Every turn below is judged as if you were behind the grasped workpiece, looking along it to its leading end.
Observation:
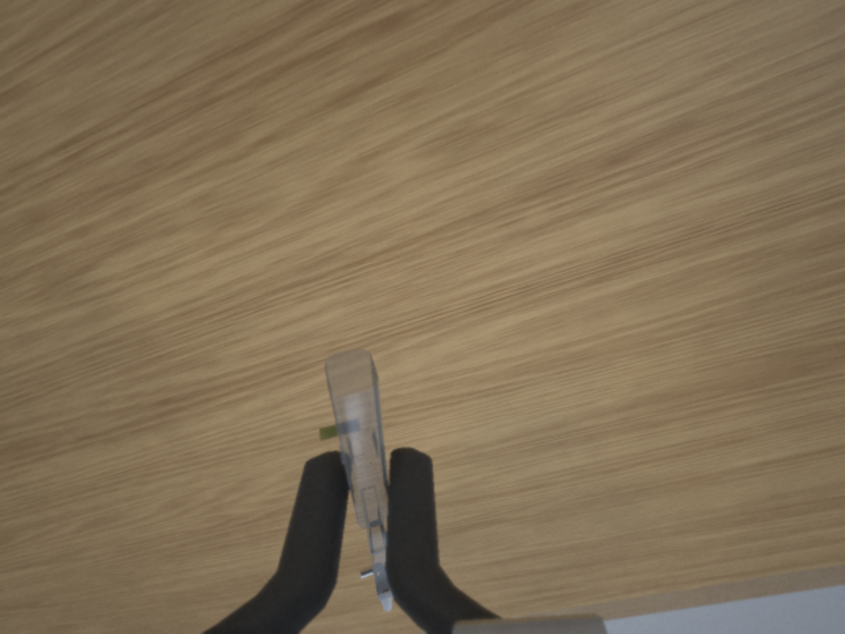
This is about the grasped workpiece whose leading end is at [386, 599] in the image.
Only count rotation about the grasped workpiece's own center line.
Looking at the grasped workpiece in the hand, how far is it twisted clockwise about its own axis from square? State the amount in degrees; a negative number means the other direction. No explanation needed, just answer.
-16
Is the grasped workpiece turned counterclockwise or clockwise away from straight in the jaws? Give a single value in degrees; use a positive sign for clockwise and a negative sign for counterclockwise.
-16
